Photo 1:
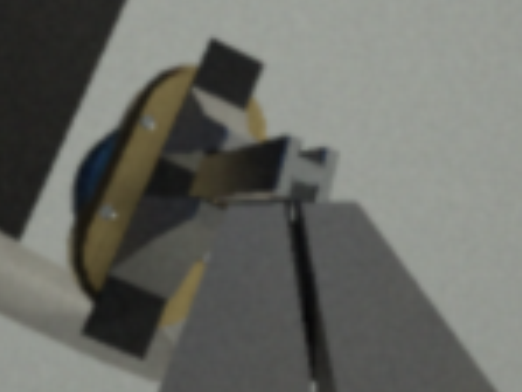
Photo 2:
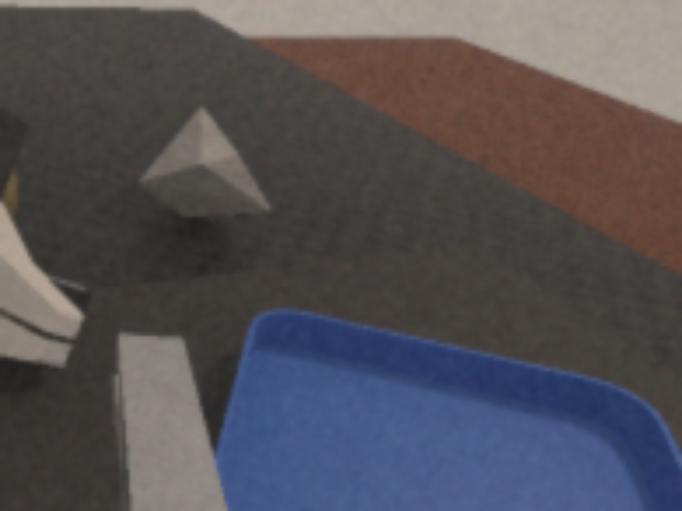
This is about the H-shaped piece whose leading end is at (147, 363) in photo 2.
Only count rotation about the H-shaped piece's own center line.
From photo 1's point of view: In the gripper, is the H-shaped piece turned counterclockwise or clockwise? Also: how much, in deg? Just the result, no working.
counterclockwise, 7 deg
